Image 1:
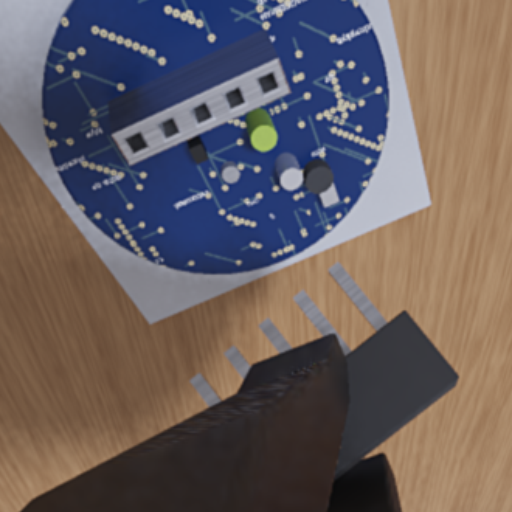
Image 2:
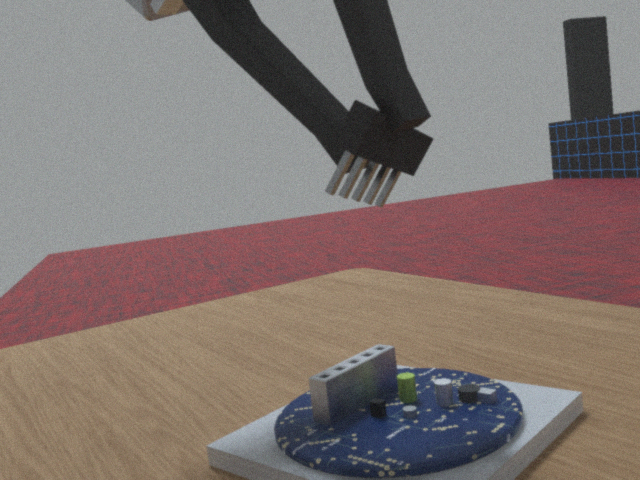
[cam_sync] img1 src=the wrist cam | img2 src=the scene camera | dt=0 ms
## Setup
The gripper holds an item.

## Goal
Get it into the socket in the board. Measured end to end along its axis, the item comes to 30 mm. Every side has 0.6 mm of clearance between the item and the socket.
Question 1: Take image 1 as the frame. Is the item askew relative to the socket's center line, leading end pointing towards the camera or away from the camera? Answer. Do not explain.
Towards

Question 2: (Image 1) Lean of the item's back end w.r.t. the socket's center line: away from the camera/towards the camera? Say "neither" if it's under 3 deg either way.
Away
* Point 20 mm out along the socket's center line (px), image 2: [346, 307]

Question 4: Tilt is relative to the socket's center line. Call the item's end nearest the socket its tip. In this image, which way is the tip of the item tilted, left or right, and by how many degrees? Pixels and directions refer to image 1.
Left, 21.7 degrees
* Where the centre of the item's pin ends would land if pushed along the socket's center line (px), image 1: [218, 157]
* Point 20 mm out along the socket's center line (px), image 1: [214, 162]
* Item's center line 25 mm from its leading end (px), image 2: [389, 134]

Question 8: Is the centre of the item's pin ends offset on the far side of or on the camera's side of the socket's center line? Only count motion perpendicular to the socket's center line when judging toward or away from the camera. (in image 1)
Far side

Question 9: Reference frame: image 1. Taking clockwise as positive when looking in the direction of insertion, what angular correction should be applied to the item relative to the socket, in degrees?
4.1°

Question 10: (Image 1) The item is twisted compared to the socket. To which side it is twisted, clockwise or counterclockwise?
Counterclockwise
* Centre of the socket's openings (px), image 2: [353, 360]
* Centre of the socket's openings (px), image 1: [202, 114]
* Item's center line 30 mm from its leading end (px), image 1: [365, 452]
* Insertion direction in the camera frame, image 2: [0.12, 0.99, 0.10]
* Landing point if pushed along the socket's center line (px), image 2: [374, 365]
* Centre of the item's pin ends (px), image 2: [355, 200]
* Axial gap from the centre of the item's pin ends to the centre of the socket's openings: 58.3 mm
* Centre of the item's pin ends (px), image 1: [264, 323]

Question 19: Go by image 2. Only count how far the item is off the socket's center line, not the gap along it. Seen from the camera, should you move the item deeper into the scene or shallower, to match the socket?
Deeper

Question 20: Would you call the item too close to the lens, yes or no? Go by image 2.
Yes
